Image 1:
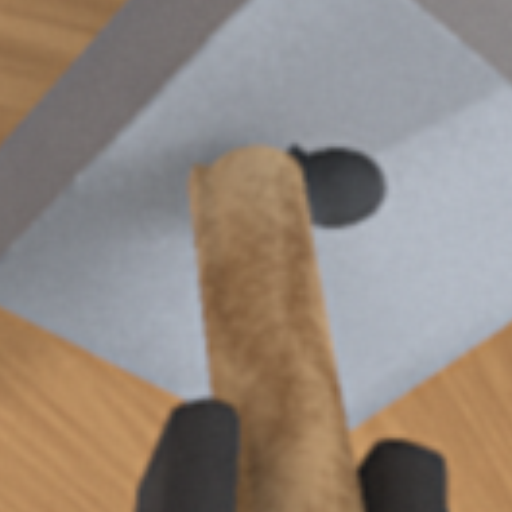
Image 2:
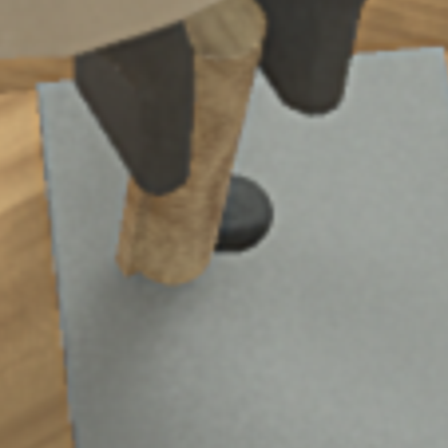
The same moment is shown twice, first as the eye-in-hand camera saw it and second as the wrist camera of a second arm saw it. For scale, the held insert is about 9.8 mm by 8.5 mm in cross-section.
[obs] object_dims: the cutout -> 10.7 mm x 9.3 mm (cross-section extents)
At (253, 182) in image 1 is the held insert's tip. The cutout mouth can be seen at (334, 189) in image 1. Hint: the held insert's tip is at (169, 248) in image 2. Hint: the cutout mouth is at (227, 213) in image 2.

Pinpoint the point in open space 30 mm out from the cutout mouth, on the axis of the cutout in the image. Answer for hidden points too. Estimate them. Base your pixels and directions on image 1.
(349, 465)
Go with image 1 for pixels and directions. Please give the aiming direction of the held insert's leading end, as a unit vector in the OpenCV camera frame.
[-0.15, -0.82, 0.55]
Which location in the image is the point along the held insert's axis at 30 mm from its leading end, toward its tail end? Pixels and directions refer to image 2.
(205, 76)
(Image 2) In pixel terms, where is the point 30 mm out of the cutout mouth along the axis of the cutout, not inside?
(238, 54)
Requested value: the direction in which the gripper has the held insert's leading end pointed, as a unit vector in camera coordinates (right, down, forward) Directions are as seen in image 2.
[-0.15, 0.53, 0.84]
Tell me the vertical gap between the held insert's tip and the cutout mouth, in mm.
0.6 mm
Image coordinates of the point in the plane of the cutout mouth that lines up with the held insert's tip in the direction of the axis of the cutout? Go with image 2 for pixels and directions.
(169, 251)
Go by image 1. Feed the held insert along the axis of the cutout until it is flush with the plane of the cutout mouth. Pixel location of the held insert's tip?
(253, 177)
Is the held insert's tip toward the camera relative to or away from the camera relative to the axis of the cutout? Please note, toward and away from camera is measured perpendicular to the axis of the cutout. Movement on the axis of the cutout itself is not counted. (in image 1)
toward
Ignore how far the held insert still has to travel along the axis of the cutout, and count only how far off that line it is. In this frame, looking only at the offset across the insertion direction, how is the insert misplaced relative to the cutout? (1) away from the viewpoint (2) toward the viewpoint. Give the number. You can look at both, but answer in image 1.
2
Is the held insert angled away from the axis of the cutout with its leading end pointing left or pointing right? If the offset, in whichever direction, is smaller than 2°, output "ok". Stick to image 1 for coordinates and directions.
left
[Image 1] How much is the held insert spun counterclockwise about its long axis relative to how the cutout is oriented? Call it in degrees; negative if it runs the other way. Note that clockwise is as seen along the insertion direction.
23
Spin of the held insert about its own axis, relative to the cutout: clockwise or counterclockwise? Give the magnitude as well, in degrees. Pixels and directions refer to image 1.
counterclockwise, 23°
